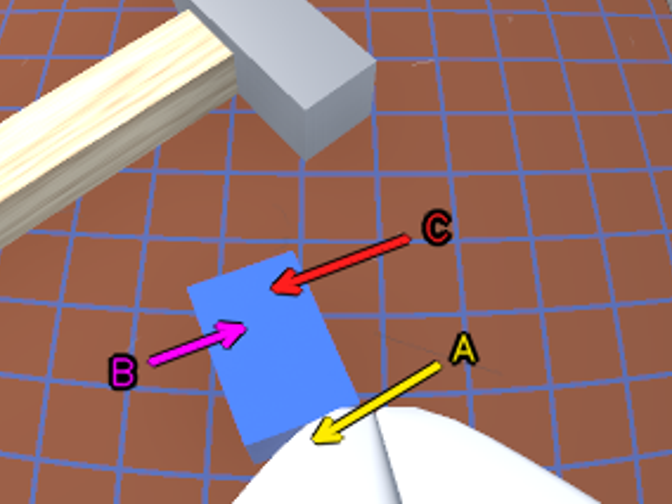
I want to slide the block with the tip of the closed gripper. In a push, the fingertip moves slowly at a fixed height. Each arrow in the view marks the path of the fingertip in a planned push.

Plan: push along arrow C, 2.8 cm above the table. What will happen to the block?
It slides, and turns counterclockwise by about 40° (seen from above).
